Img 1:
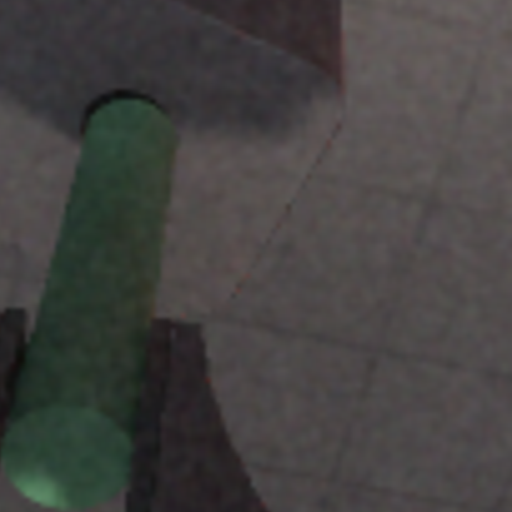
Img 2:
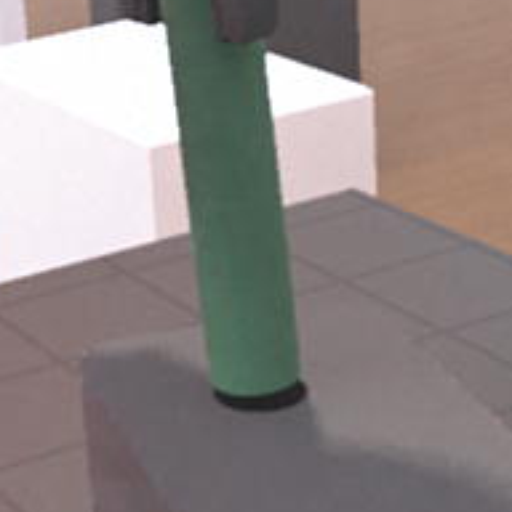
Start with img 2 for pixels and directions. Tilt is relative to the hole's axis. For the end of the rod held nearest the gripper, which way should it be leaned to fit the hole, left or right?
right
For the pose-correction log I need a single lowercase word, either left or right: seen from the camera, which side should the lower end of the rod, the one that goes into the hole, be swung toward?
left
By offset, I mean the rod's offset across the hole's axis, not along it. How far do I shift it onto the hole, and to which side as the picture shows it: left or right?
0.6 mm to the right
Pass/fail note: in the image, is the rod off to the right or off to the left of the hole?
Off to the left
